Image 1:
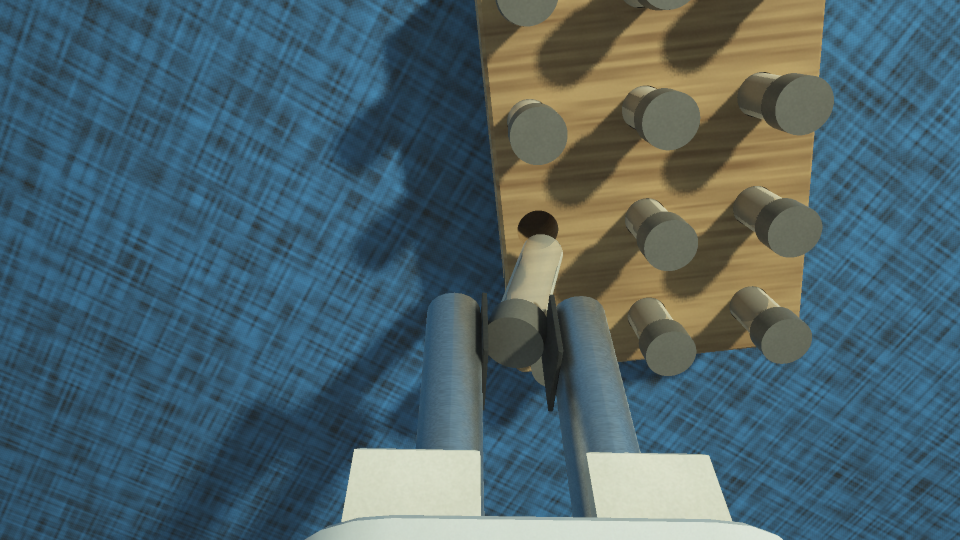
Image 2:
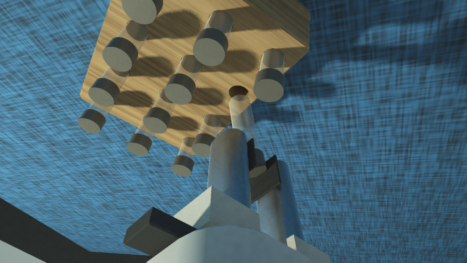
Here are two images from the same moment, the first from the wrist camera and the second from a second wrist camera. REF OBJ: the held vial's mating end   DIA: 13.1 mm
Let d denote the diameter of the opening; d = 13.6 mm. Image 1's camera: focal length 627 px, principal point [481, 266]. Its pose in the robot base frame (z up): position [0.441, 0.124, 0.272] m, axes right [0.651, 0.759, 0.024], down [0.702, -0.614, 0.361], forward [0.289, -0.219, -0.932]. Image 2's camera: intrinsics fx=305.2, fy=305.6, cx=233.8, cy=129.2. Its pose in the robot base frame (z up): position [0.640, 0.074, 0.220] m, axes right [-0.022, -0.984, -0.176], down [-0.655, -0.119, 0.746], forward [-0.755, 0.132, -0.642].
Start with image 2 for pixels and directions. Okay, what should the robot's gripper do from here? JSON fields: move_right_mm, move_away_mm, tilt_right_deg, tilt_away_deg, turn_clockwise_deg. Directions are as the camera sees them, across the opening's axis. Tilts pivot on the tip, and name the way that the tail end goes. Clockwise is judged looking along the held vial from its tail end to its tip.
{"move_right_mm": -1.3, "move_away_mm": 3.5, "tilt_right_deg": -17, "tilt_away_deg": 0, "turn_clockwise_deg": 0}
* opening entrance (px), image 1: [537, 230]
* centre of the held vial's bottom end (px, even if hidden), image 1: [542, 251]
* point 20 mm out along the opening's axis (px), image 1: [544, 250]
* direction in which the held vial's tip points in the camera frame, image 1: [0.23, -0.49, 0.84]
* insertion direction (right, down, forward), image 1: [-0.02, -0.36, 0.93]
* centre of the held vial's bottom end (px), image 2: [239, 101]
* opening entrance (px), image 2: [239, 93]
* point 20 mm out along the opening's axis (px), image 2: [233, 115]
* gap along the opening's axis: 10.5 mm
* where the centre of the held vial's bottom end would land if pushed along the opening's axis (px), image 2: [241, 90]
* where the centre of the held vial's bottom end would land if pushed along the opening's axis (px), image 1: [539, 240]
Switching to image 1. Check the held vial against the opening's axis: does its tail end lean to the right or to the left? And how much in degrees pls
left, 17°
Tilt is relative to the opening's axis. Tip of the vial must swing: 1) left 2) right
1
